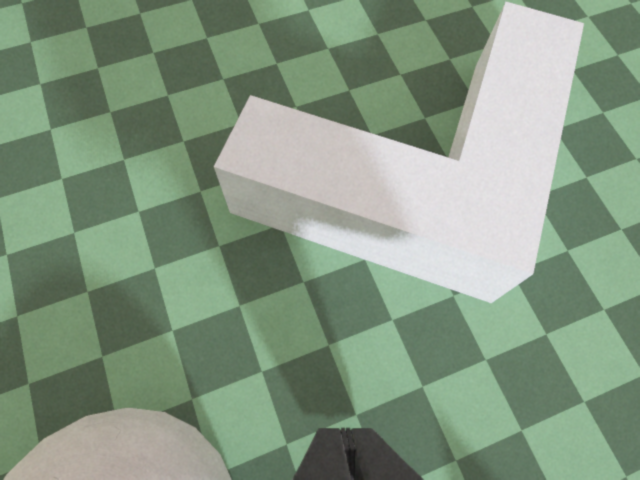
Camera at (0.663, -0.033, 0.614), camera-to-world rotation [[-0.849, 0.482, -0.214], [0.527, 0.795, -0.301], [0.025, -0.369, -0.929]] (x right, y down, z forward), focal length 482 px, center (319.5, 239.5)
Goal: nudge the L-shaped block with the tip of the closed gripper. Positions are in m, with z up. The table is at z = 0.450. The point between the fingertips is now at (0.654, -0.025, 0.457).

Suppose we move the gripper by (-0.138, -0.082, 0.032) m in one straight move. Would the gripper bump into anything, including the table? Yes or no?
Yes

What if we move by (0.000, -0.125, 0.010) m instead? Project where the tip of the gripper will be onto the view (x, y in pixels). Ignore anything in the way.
(159, 123)
